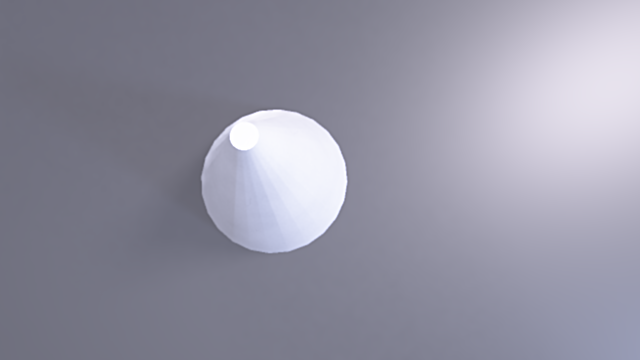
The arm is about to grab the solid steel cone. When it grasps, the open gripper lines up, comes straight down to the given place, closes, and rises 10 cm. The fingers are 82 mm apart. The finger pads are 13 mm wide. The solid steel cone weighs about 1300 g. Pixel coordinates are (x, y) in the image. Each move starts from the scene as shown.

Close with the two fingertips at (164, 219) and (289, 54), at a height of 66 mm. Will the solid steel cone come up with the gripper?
No

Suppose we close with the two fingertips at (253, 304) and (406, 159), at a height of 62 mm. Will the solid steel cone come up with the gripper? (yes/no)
no

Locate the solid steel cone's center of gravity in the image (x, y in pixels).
(268, 170)
